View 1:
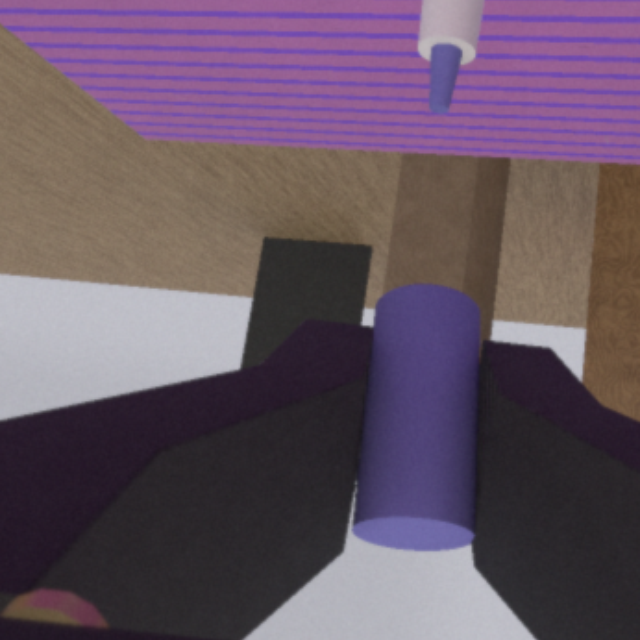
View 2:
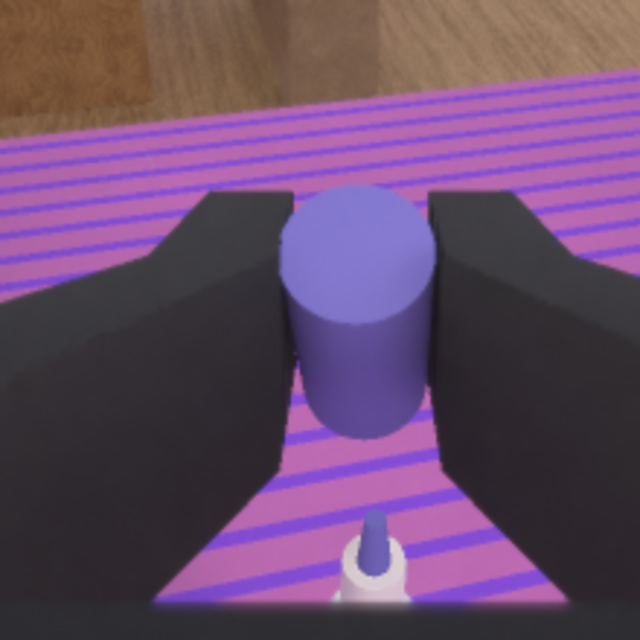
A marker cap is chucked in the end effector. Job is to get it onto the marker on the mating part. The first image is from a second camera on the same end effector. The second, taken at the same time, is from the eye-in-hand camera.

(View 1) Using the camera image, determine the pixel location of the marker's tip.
(439, 109)
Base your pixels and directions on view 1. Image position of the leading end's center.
(427, 310)
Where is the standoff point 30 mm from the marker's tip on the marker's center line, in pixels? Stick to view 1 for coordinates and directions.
(413, 302)
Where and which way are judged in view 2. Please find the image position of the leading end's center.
(364, 379)
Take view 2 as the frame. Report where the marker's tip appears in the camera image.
(375, 518)
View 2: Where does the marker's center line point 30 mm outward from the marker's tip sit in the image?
(381, 366)
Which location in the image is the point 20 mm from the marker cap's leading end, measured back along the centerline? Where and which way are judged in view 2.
(359, 302)
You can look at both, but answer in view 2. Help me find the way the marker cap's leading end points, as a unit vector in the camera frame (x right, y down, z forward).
[0.03, 0.60, 0.80]
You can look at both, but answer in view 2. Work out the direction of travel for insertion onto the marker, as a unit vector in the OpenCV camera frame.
[-0.02, 0.84, 0.55]
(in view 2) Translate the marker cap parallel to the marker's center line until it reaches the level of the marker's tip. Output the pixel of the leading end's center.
(360, 541)
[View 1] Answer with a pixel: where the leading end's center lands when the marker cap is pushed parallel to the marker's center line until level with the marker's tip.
(454, 101)
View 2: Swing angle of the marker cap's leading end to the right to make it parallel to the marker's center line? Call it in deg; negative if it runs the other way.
-2
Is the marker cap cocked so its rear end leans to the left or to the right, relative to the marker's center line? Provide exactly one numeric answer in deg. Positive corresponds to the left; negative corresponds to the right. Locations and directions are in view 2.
+2
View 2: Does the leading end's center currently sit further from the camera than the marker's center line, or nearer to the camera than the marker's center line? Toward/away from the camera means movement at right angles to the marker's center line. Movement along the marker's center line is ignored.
nearer
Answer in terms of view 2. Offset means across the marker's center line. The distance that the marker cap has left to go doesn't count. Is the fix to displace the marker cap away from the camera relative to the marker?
Yes
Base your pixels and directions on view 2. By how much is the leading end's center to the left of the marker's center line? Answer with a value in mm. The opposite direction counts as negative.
+1.9
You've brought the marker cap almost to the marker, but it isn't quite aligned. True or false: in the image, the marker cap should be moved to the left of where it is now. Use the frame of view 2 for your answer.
False
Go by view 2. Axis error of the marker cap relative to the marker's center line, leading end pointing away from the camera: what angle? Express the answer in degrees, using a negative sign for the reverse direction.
+20
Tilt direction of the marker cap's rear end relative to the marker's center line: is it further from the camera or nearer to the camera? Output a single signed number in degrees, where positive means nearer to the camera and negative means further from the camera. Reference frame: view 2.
+20
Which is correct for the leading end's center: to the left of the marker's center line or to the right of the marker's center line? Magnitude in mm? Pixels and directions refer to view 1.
2.2 mm right
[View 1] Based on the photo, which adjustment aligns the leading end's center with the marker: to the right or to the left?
left
